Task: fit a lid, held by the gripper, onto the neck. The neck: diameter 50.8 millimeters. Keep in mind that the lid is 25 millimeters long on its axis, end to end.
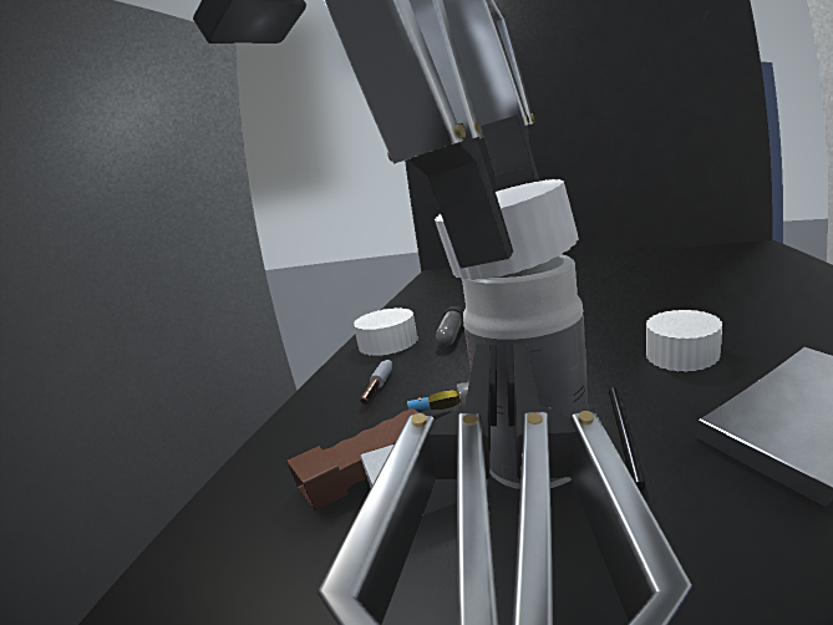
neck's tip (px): (517, 264)
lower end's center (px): (515, 253)
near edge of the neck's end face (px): (519, 278)
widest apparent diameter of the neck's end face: 109 px
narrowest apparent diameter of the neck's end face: 25 px
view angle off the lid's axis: 75°
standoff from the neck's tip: 5 mm
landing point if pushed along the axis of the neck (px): (516, 264)
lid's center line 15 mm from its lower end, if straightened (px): (511, 219)

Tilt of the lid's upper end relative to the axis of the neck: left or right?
left

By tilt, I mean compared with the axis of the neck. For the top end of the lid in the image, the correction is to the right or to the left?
right

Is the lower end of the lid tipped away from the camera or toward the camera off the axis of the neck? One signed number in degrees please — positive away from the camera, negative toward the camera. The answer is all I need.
4

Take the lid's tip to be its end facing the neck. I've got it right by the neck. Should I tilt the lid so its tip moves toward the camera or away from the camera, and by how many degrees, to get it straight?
Tip toward the camera, 4°

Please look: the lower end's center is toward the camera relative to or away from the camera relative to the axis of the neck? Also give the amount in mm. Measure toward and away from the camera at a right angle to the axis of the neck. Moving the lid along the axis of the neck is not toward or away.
Can't tell exactly from this view: probably between 7 mm toward and 4 mm away. A closer look or another angle would help.
